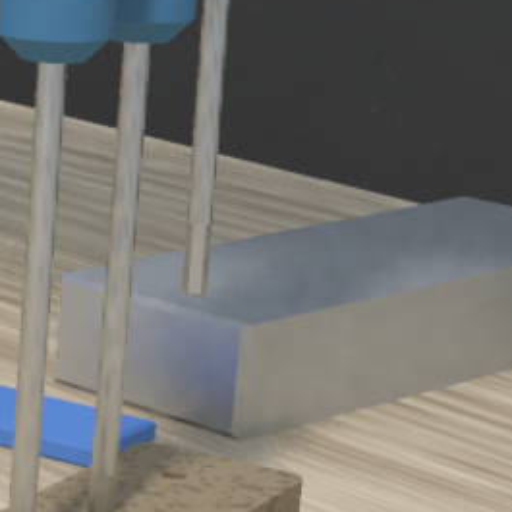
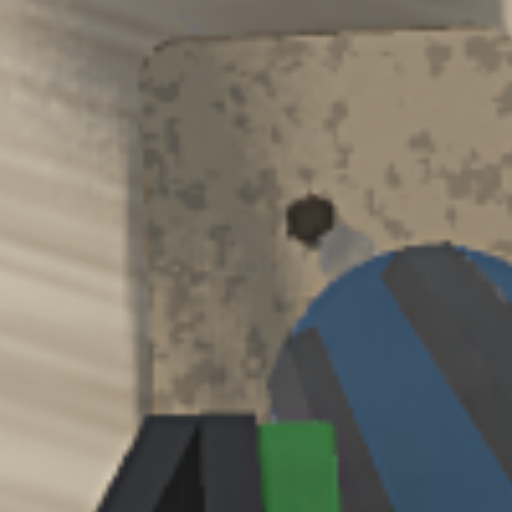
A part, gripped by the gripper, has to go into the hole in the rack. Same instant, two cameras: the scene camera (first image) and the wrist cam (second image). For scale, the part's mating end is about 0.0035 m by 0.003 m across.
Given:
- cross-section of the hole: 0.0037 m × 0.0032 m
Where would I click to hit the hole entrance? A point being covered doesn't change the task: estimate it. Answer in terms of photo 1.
(173, 474)
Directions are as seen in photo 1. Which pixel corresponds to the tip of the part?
(193, 293)
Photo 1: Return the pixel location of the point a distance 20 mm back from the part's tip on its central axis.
(205, 149)
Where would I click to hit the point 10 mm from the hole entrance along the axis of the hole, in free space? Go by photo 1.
(179, 407)
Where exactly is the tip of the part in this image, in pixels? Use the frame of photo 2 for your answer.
(344, 251)
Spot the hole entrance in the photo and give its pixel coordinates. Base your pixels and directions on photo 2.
(312, 220)
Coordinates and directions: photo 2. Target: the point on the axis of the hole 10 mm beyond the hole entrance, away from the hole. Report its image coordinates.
(320, 232)
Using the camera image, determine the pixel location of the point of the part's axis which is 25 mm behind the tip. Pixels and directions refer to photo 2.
(369, 295)
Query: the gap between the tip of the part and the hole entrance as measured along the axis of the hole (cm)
2.64
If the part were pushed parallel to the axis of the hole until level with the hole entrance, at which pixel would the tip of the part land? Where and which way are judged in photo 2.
(319, 217)
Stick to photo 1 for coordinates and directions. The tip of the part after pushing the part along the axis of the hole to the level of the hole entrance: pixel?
(177, 475)
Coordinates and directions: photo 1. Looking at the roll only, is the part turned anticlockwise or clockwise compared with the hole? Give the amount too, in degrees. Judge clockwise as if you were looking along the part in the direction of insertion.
3° clockwise
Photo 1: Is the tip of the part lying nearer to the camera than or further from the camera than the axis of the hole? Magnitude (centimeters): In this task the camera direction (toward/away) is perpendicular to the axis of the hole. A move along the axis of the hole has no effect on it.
0.01 cm nearer
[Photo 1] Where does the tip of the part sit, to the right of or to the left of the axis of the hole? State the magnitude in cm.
0.05 cm right
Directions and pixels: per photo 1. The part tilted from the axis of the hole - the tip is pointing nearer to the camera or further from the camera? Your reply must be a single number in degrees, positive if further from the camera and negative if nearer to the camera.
0
